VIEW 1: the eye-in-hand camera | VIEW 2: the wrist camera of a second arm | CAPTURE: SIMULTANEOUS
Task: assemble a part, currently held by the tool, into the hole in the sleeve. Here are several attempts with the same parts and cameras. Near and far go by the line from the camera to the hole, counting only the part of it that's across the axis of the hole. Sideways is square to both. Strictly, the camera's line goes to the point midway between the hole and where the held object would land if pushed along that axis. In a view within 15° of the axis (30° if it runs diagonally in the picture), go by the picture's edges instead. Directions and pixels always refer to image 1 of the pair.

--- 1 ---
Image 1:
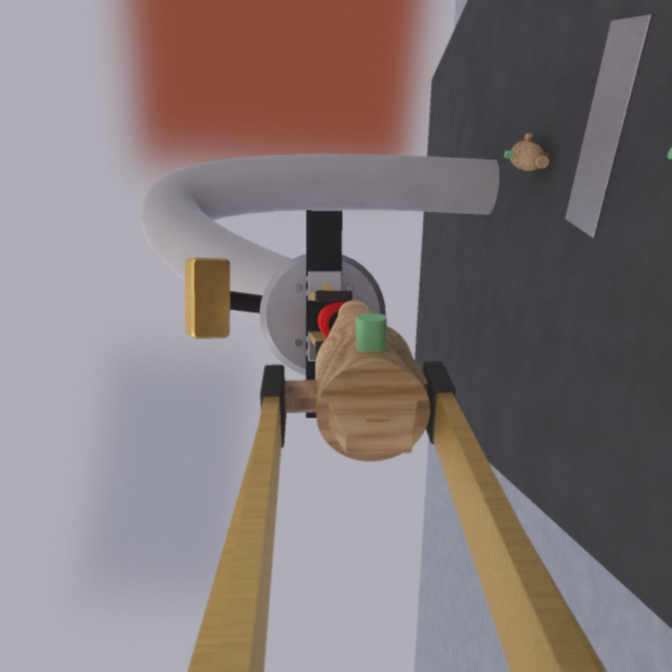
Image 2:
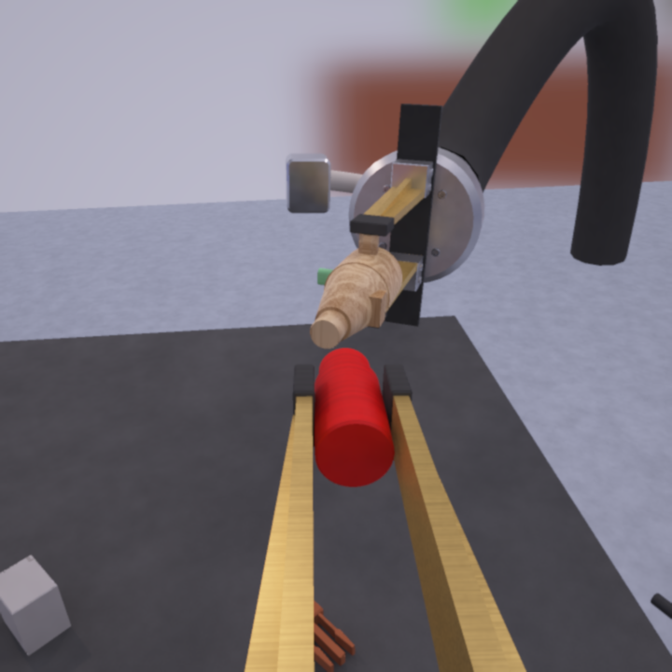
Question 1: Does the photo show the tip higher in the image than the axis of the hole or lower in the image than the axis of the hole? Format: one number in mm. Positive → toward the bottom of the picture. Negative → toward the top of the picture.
-5.0

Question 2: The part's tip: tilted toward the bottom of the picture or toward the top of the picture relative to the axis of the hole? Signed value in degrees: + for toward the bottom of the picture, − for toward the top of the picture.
-19

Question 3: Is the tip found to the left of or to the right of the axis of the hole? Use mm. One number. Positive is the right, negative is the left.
1.4
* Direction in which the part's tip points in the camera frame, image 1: [-0.04, -0.39, 0.92]

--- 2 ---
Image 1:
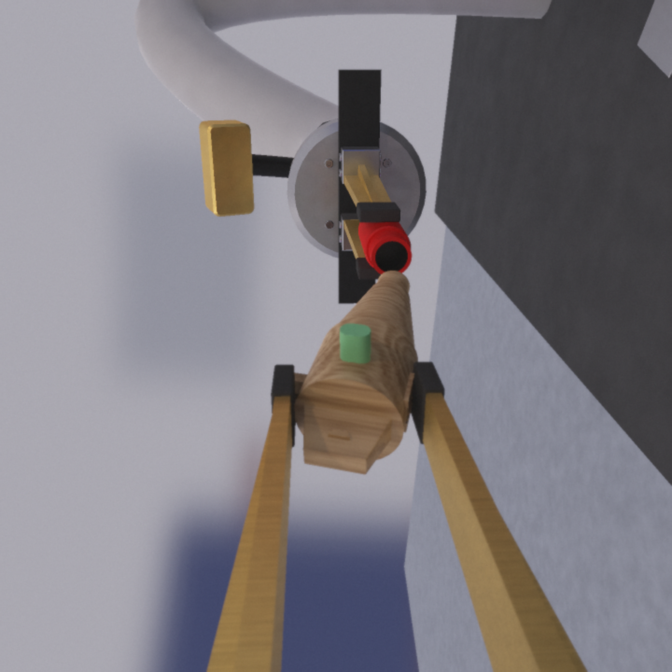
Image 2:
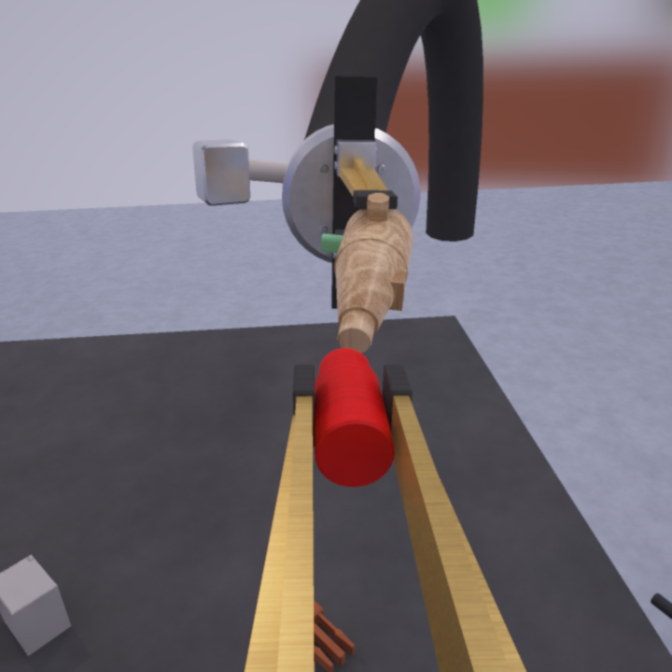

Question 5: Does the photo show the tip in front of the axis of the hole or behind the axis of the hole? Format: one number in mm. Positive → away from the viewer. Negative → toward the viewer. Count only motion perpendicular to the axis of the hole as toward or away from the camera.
3.0

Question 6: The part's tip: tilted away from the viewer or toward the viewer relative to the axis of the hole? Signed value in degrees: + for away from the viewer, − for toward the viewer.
-4

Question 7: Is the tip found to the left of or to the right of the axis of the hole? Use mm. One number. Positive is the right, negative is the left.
-3.0
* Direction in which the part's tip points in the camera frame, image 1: [0.25, -0.57, 0.78]
